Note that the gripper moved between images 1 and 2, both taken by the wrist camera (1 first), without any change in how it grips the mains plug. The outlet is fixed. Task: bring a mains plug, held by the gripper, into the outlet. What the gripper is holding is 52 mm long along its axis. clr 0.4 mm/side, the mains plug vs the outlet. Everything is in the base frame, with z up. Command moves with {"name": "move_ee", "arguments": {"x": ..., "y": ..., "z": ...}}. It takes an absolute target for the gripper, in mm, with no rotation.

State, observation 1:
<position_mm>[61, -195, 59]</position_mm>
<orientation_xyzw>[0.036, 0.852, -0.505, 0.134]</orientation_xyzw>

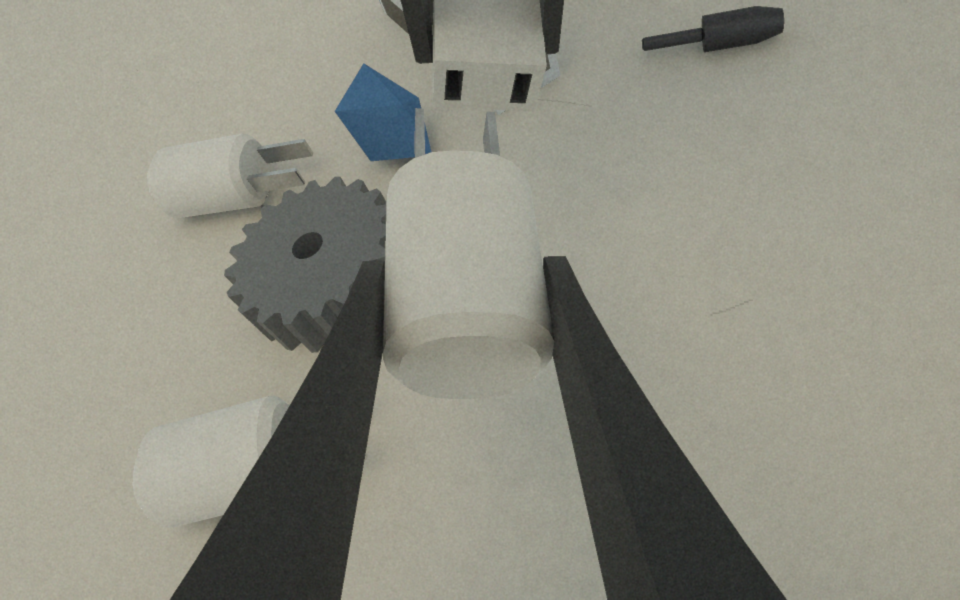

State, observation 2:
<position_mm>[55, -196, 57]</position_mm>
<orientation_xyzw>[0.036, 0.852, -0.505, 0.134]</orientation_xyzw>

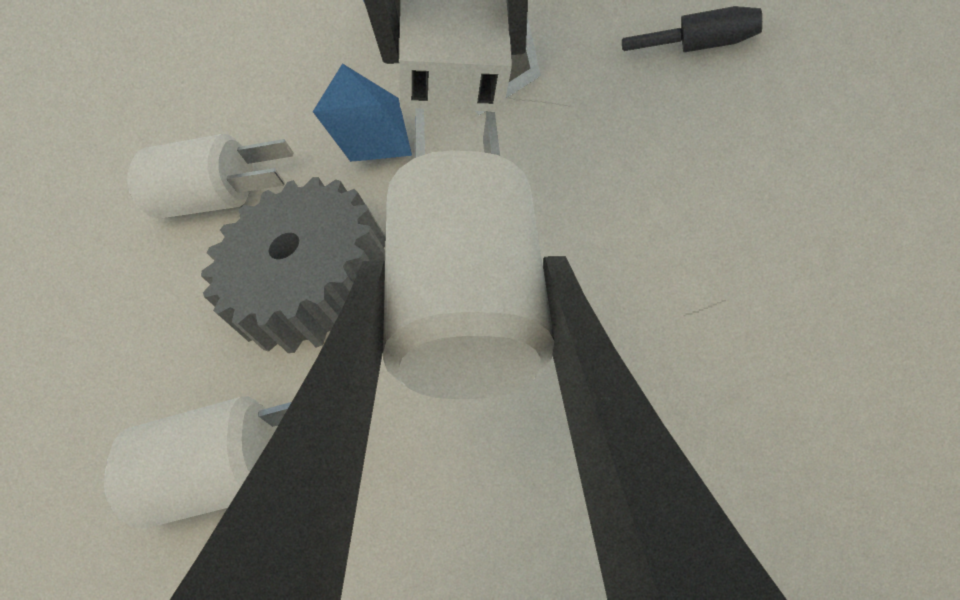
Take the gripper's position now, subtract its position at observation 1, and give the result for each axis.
[-6, -1, -2]
